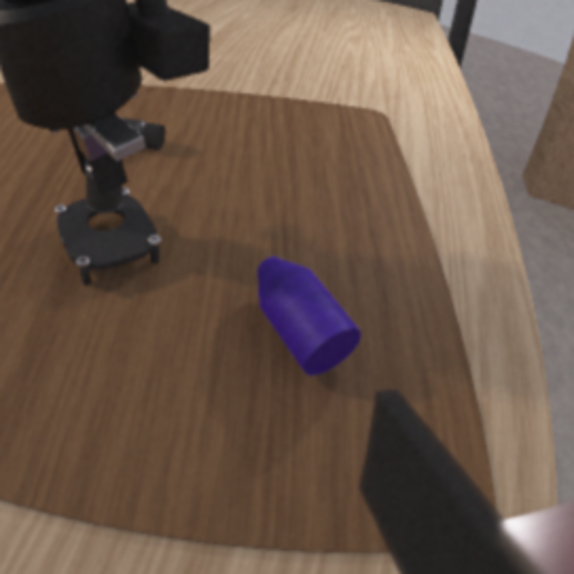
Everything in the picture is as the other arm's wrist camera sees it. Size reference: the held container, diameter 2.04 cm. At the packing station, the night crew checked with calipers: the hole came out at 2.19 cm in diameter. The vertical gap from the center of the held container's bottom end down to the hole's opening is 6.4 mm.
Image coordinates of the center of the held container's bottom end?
(103, 205)
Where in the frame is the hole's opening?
(105, 218)
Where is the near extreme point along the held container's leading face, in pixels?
(104, 214)
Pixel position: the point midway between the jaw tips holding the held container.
(104, 177)
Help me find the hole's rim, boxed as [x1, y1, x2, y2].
[86, 206, 124, 230]
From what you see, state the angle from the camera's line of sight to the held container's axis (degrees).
53°
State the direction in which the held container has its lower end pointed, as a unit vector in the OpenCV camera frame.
[-0.11, 0.76, 0.64]
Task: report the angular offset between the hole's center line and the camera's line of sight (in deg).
51°
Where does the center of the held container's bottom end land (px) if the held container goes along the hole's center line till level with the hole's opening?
(104, 214)
